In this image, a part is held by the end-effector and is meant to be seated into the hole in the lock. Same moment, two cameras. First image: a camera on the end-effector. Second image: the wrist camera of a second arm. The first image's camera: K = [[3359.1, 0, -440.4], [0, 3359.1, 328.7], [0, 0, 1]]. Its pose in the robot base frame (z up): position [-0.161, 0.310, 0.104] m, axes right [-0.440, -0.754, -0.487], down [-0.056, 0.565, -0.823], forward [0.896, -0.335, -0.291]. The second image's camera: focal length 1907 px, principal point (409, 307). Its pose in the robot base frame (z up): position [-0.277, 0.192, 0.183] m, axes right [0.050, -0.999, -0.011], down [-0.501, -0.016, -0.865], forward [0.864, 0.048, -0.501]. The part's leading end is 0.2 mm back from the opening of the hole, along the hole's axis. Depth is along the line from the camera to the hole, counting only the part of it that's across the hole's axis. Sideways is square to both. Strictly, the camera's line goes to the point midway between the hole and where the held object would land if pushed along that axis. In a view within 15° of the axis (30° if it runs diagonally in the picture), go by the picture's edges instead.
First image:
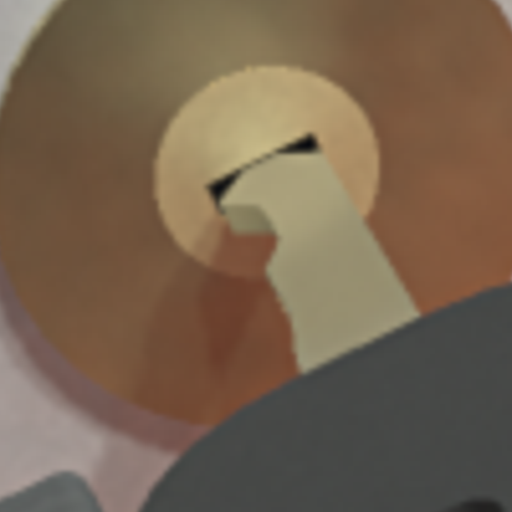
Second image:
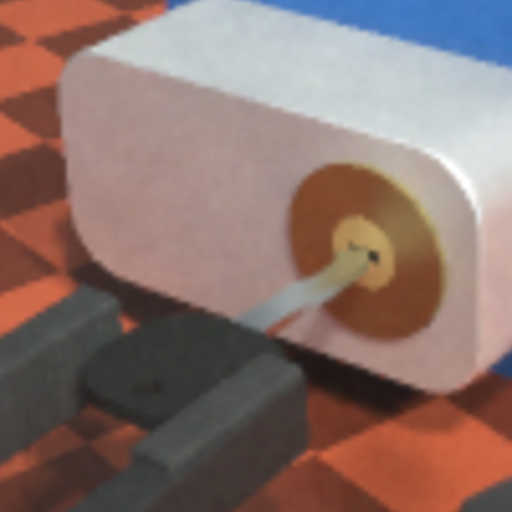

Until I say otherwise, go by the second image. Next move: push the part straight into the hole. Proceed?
Yes. It's lined up and straight, so guide it straight in.
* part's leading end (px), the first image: (267, 175)
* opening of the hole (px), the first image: (266, 173)
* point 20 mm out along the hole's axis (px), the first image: (333, 298)
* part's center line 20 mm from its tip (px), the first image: (334, 300)
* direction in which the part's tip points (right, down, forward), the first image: [0.03, -0.35, 0.94]
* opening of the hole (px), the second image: (363, 253)
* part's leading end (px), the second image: (363, 253)
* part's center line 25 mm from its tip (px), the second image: (263, 320)
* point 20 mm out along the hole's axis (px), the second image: (285, 305)
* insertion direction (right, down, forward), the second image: [0.58, -0.41, 0.70]
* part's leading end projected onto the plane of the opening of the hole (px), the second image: (363, 253)
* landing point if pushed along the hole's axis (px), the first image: (267, 174)
